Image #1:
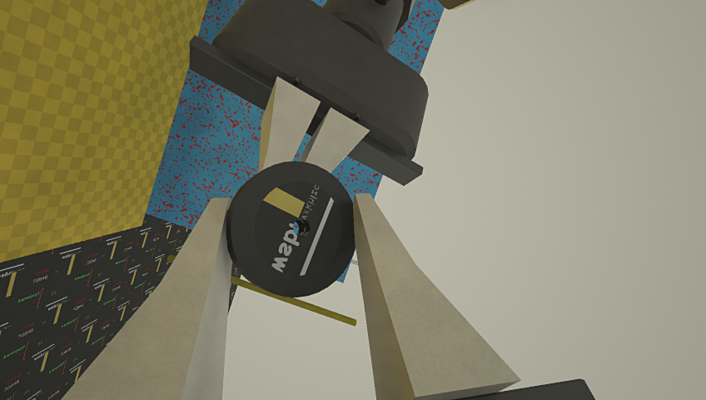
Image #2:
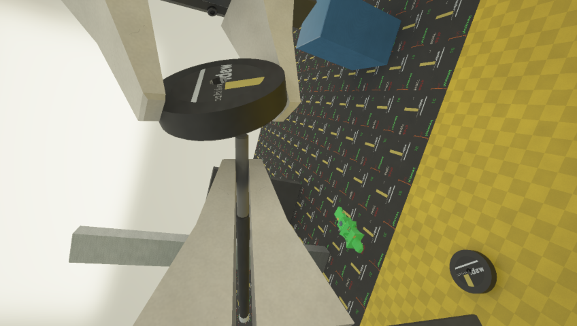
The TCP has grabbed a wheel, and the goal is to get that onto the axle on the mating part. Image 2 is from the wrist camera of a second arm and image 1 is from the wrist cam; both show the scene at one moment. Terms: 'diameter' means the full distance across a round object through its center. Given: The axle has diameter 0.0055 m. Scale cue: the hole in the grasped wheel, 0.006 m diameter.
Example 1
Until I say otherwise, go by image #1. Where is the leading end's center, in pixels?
(290, 228)
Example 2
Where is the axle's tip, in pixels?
(268, 230)
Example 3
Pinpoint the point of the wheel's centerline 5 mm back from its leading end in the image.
(296, 228)
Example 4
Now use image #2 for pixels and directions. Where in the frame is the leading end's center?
(225, 106)
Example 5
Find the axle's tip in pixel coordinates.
(241, 134)
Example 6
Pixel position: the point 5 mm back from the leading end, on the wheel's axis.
(221, 93)
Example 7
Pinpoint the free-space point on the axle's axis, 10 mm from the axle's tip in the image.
(241, 110)
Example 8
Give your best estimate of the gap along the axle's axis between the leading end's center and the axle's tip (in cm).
1.27 cm
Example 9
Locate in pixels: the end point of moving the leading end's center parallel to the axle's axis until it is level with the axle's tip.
(227, 138)
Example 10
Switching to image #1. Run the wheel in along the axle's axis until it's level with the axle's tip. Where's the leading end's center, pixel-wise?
(285, 229)
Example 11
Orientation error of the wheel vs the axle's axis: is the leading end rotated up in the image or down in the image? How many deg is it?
0 deg
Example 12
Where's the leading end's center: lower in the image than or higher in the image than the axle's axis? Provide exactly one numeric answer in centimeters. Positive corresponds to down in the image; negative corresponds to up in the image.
-0.04
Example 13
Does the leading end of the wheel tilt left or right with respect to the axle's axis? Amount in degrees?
Left, 12 deg
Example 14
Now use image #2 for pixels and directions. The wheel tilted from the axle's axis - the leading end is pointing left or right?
Right
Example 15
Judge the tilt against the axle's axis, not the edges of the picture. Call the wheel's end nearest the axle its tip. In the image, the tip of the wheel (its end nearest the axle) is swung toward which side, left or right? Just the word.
right
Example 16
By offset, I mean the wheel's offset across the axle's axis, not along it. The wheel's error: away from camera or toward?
Toward the camera.
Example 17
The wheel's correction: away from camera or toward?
Away from the camera.
